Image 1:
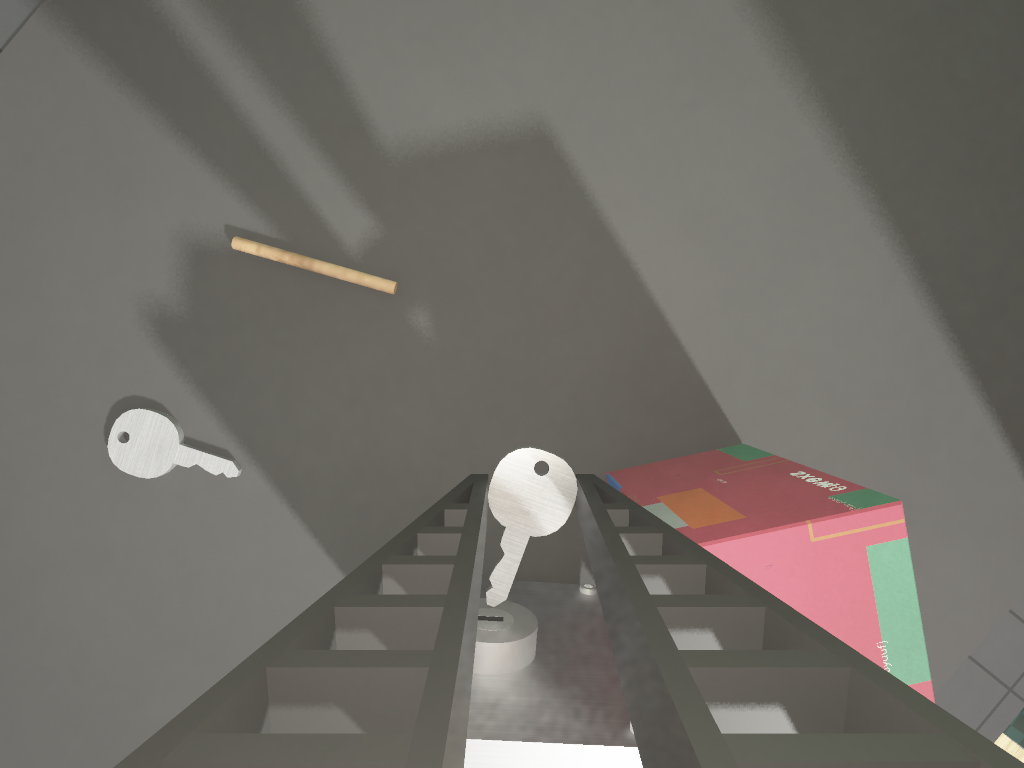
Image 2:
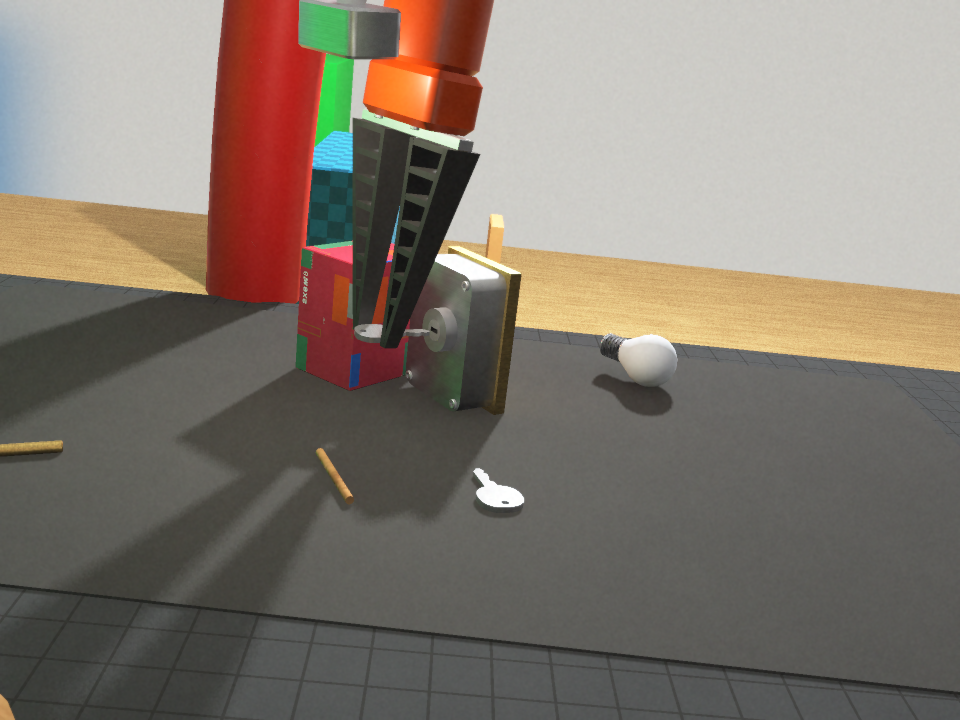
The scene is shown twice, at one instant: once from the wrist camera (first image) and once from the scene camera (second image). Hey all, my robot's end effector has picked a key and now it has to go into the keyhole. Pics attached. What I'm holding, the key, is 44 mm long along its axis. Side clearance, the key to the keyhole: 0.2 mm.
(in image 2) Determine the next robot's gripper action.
Tilt the key's tail end 5 deg down in the image and 15 deg toward the camera, pivoting on its tip. Move the key 1 mm up in the image. Then push it straight in.
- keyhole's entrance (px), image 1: (489, 618)
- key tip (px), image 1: (490, 604)
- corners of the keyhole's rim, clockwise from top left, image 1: (476, 615), (503, 617), (503, 621), (476, 620)
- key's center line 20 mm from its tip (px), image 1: (516, 534)
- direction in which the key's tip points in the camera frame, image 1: [-0.34, 0.94, 0.03]
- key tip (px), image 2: (429, 332)
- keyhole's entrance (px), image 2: (434, 330)
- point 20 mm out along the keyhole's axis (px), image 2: (404, 333)
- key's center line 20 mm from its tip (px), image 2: (395, 333)
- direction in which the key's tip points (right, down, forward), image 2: [0.94, -0.02, 0.34]
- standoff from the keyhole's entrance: 3 mm
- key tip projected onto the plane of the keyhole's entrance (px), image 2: (434, 332)
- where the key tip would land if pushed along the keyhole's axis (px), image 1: (489, 616)
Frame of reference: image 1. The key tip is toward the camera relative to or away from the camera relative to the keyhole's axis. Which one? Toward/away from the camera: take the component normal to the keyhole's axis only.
away
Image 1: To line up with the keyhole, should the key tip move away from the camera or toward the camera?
toward
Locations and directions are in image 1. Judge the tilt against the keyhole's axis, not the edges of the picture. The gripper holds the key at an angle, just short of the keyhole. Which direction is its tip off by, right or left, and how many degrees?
Left, 16 degrees
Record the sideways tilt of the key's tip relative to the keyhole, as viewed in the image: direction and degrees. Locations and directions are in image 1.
Left, 16°
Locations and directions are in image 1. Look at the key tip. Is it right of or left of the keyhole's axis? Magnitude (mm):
0 mm
